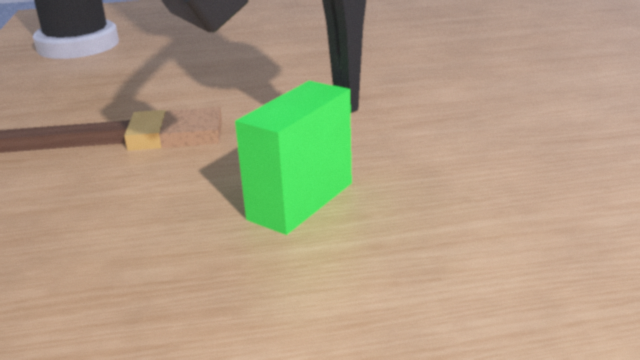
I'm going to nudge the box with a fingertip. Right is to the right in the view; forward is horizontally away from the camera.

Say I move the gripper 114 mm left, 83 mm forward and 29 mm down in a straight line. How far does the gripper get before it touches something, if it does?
All the way
